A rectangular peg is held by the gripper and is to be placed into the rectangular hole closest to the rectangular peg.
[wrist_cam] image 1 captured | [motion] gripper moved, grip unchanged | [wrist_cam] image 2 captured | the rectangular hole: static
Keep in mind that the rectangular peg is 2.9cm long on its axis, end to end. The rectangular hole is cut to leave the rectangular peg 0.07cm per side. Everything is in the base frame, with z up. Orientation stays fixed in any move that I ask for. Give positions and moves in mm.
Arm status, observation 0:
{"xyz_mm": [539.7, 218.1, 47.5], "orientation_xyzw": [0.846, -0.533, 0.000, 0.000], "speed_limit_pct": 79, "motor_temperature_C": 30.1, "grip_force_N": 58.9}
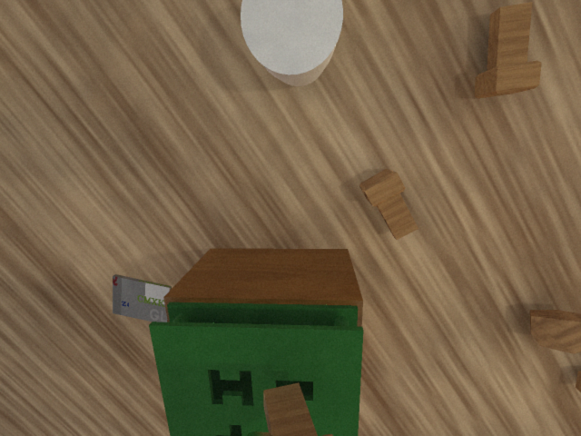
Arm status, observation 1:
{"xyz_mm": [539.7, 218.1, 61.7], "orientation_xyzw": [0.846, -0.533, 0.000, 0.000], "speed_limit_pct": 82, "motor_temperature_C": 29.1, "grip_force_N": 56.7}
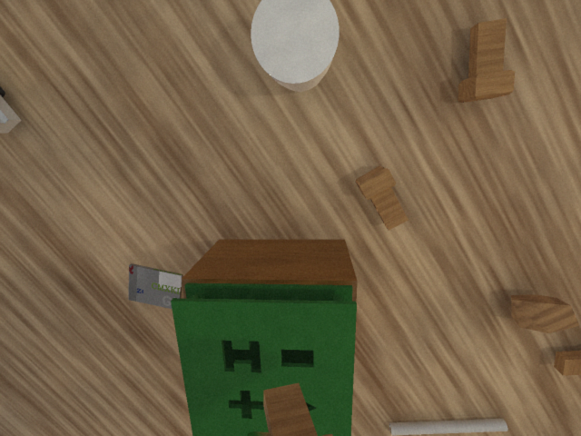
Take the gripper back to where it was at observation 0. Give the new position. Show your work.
Now at [539.7, 218.1, 61.7]
Move by [0.0, 0.0, -14.2]
x: 539.7 + 0.0 = 539.7
y: 218.1 + 0.0 = 218.1
z: 61.7 - 14.2 = 47.5
=> [539.7, 218.1, 47.5]
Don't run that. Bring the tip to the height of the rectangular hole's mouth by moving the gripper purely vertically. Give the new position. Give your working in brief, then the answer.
Now at [539.7, 218.1, 61.7]
Move by [0.0, 0.0, -20.9]
x: 539.7 + 0.0 = 539.7
y: 218.1 + 0.0 = 218.1
z: 61.7 - 20.9 = 40.8
=> [539.7, 218.1, 40.8]
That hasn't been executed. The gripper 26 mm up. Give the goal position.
[539.7, 218.1, 87.7]
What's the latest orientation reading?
[0.846, -0.533, 0.000, 0.000]
